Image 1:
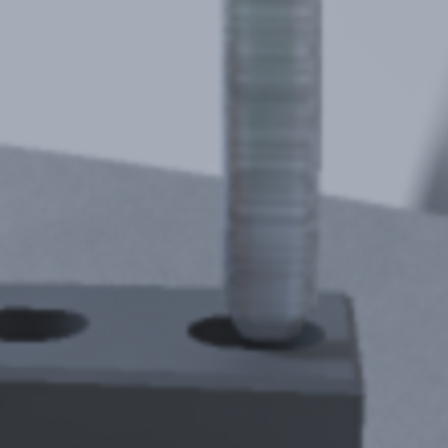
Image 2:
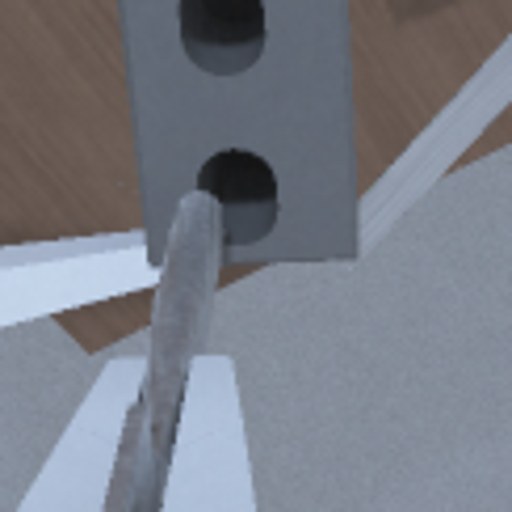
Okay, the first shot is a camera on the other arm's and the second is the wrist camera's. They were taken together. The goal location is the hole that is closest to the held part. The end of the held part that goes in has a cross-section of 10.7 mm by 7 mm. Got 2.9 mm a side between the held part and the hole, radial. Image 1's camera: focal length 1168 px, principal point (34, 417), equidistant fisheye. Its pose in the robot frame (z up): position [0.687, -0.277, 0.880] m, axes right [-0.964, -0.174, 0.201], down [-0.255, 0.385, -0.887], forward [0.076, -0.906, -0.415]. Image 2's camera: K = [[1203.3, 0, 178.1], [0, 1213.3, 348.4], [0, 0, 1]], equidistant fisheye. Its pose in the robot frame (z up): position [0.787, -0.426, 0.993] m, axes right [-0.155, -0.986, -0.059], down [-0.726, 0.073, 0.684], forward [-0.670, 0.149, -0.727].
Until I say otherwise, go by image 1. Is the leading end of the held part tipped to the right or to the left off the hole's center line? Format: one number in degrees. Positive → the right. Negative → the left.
0
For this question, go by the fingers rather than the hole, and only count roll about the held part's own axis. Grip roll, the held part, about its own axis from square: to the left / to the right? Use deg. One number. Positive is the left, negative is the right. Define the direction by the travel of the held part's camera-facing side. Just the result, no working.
-2
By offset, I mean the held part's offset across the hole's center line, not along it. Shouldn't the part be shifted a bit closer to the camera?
No
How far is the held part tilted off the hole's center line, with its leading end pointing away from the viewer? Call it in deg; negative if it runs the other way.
0
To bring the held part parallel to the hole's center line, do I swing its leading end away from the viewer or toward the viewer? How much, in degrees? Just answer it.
0 degrees
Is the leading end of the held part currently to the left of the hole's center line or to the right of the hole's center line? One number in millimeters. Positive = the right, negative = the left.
+1.4
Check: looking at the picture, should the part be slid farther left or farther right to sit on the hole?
Farther left
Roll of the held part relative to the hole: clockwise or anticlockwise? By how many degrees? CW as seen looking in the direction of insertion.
Anticlockwise, 1 degree
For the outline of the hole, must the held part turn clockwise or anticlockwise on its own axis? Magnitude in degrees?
Clockwise, 1 degree
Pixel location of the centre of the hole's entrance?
(256, 331)
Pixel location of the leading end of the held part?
(268, 333)
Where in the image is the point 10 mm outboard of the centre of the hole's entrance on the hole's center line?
(257, 249)
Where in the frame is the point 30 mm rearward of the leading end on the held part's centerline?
(271, 67)
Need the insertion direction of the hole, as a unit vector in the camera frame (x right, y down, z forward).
[0.04, 0.92, 0.38]
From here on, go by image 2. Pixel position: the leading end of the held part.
(202, 213)
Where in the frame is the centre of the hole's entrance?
(237, 198)
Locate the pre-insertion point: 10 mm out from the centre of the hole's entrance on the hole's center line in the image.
(233, 222)
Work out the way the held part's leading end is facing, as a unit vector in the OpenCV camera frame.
[0.10, -0.48, 0.87]
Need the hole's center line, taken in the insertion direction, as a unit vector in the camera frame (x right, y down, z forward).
[0.10, -0.48, 0.87]
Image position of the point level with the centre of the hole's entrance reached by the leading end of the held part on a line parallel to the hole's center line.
(203, 209)
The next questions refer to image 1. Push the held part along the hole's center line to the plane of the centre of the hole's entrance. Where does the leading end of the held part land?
(268, 347)
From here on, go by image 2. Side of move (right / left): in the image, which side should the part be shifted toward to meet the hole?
Right
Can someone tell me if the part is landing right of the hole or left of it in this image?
It's landing left of it.
